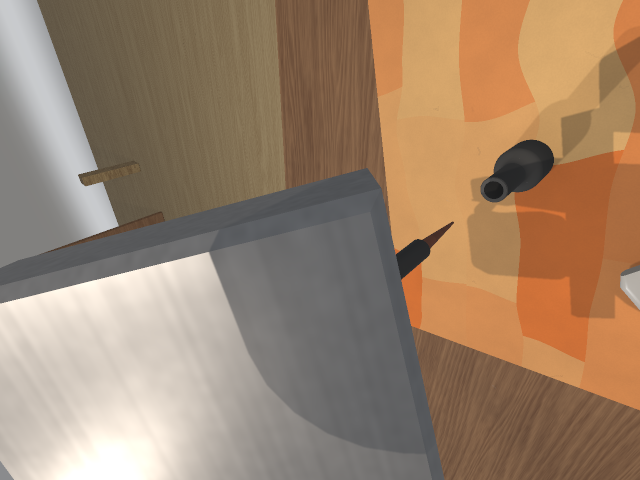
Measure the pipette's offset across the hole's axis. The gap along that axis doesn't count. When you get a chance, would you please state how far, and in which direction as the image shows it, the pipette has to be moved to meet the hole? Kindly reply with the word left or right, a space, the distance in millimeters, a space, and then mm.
right 0.7 mm
